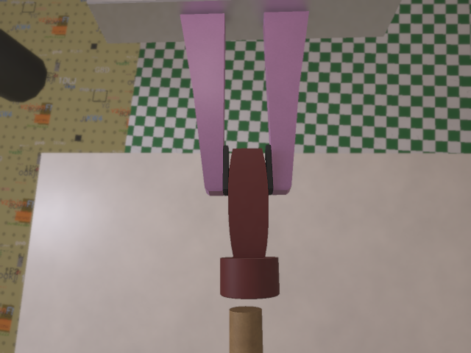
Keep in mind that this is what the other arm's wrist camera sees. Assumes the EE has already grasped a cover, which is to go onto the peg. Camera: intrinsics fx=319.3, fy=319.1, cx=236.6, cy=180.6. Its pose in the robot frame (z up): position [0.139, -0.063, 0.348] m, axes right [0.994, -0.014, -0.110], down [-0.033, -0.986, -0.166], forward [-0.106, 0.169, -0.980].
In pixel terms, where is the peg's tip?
(245, 309)
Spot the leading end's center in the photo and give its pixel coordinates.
(249, 294)
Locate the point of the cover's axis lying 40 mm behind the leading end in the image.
(247, 168)
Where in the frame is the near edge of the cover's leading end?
(250, 299)
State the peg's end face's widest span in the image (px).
33 px
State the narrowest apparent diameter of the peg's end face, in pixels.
7 px
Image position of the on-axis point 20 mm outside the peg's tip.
(244, 242)
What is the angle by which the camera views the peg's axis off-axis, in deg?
79°
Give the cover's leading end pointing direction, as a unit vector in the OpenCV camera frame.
[0.01, 0.98, -0.19]
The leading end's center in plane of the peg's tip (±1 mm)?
no
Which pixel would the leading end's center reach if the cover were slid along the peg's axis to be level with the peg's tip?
(250, 308)
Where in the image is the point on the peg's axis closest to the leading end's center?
(245, 294)
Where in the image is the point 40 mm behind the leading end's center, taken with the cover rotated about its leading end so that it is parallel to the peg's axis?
(247, 168)
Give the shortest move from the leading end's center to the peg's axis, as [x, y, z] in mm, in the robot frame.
[-1.3, 0.0, 0.9]
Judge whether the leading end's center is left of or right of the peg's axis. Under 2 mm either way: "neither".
neither
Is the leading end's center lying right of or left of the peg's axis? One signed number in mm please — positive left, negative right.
-1
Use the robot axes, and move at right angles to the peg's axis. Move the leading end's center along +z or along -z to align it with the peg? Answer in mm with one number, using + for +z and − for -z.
1
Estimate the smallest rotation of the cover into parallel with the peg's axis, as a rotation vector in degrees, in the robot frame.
[0, 0, 0]
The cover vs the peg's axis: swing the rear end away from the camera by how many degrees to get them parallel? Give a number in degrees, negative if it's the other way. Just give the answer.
0
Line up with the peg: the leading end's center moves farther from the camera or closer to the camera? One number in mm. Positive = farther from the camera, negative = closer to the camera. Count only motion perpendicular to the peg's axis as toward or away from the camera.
-1
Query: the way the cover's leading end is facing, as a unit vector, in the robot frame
[0.00, -1.00, 0.02]
